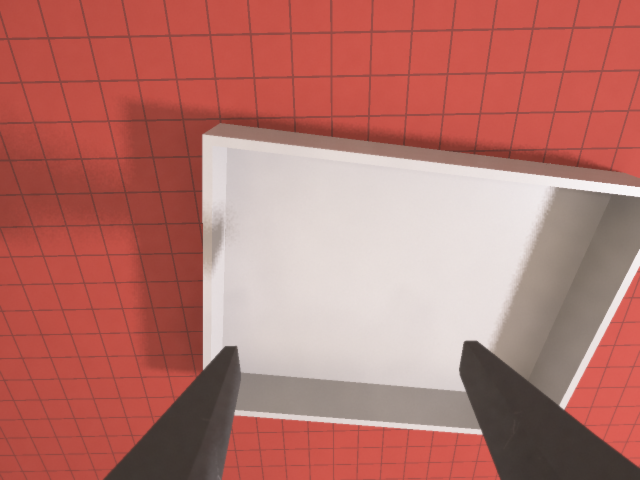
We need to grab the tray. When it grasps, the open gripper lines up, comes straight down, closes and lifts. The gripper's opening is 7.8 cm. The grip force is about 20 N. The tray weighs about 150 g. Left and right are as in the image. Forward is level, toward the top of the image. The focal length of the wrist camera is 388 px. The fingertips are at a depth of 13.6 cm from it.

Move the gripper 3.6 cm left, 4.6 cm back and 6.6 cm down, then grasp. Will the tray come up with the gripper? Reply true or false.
true

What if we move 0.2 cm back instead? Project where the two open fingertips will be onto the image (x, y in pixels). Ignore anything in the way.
(239, 364) and (460, 359)

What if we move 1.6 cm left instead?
(193, 361) and (415, 356)
